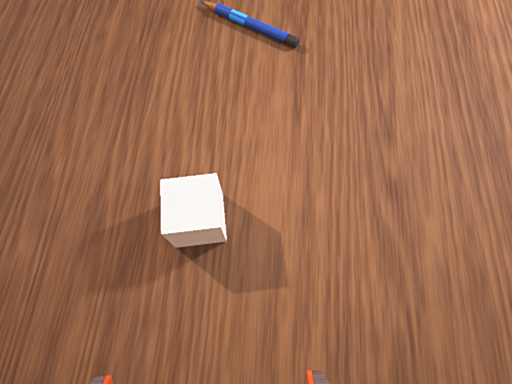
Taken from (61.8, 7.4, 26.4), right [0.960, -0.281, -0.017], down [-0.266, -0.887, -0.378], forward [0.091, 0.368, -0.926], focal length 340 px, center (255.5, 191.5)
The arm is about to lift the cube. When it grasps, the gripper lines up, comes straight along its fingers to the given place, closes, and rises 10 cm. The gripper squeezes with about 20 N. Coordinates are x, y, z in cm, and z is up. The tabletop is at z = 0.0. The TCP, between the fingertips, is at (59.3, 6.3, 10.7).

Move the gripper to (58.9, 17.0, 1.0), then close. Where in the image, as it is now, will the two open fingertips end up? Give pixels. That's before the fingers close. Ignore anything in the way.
(141, 216) and (241, 213)

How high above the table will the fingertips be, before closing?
1.0 cm

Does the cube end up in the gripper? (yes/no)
yes

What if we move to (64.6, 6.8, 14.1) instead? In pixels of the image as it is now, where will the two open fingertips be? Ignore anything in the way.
(229, 326) and (464, 319)

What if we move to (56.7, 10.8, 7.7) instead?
(77, 296) and (226, 292)
